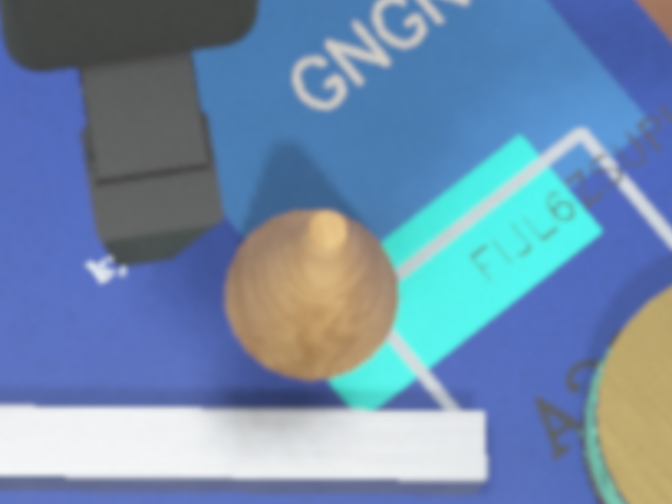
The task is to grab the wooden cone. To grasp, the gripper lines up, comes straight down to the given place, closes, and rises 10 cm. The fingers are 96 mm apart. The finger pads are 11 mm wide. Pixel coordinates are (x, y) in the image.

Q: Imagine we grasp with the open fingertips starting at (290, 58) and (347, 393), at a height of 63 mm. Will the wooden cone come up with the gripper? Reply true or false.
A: true
